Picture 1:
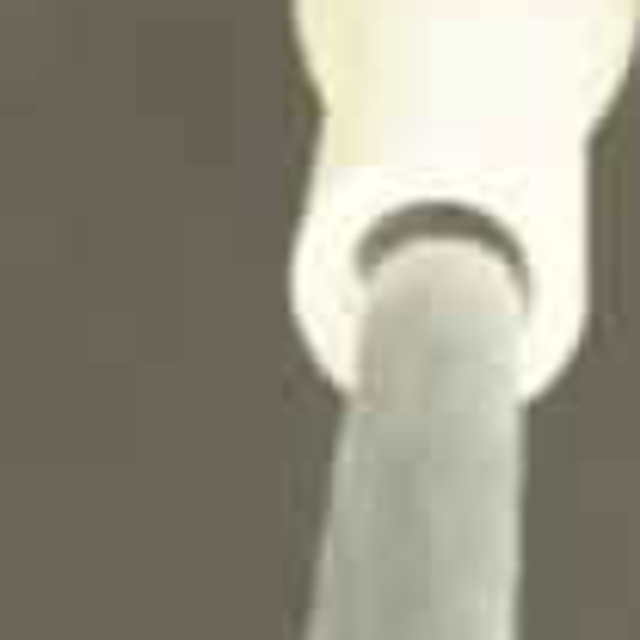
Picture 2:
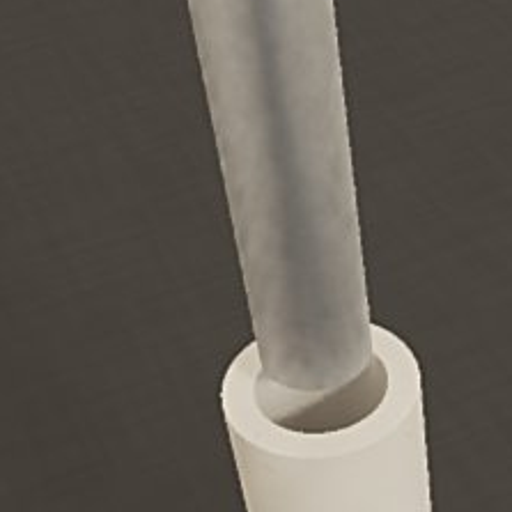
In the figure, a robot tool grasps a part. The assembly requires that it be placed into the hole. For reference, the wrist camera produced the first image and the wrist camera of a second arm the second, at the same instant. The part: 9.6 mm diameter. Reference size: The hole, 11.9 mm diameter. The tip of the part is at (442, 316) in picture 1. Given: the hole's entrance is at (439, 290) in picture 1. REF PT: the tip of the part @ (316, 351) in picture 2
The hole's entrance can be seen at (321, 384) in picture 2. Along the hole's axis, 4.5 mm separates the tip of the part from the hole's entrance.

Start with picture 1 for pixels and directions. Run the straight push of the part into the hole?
Yes. It's lined up and straight, so guide it straight in.
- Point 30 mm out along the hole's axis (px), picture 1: (418, 509)
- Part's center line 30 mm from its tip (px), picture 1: (421, 545)
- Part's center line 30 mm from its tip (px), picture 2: (267, 40)
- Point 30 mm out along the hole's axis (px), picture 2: (275, 92)
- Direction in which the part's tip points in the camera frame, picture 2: [0.01, 0.69, 0.72]
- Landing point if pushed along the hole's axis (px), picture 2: (322, 387)
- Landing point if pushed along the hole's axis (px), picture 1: (445, 287)
